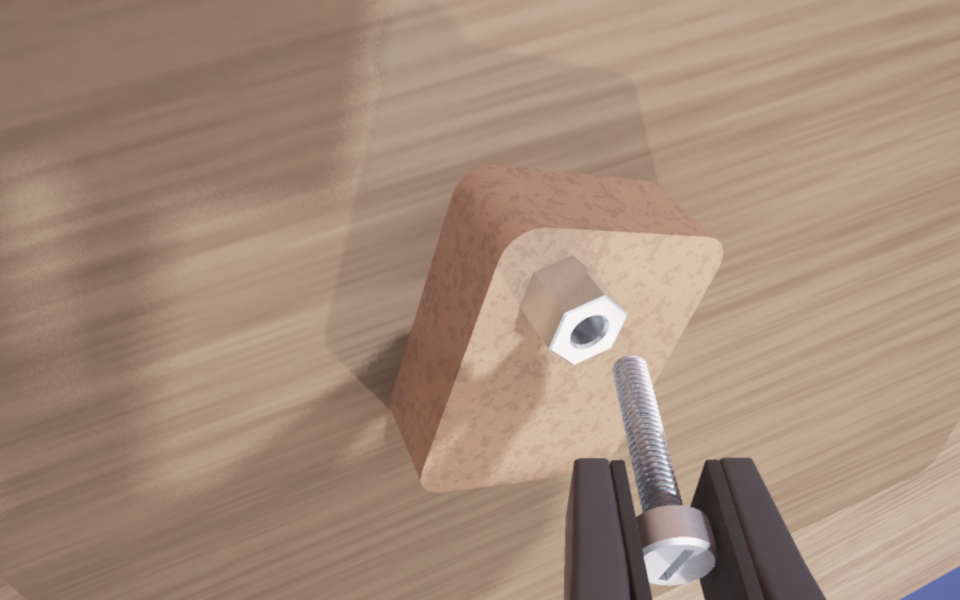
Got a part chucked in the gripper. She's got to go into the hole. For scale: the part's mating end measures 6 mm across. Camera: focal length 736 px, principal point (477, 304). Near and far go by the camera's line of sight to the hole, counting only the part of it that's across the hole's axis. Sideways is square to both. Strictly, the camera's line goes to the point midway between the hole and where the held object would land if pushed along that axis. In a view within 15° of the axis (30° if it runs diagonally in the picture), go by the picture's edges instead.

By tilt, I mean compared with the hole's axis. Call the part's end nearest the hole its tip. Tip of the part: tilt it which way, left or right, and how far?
18° to the left
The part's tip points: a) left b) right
b
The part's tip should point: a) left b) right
a
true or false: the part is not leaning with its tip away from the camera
false
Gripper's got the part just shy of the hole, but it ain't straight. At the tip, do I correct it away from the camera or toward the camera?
Toward
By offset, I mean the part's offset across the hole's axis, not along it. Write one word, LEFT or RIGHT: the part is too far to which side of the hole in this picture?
RIGHT
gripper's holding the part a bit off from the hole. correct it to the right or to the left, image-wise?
to the left
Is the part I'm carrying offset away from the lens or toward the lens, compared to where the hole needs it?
It's offset toward the lens.
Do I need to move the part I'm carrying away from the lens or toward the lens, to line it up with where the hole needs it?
I need to move it away from the lens.
